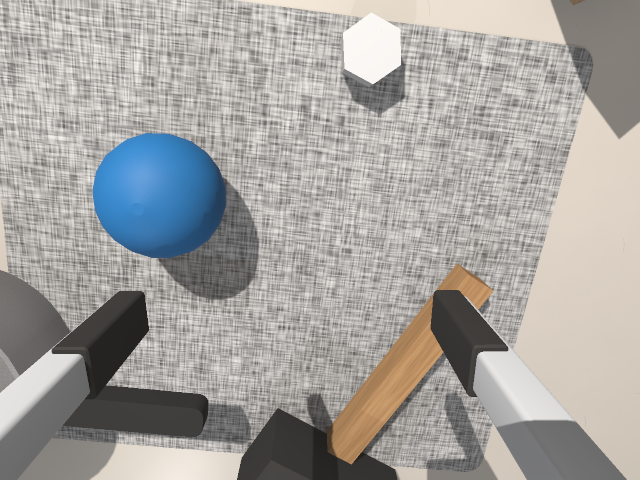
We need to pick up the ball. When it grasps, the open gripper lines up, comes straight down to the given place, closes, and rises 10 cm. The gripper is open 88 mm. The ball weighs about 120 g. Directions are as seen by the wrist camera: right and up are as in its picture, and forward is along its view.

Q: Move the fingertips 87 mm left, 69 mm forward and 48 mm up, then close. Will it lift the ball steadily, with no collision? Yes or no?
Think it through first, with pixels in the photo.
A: Open fingertips: (28, 184) and (212, 185)
Their height above the table: 76 mm
Way in: clear.
Between the pads: nothing. They close 5 mm short of it.
Answer: No
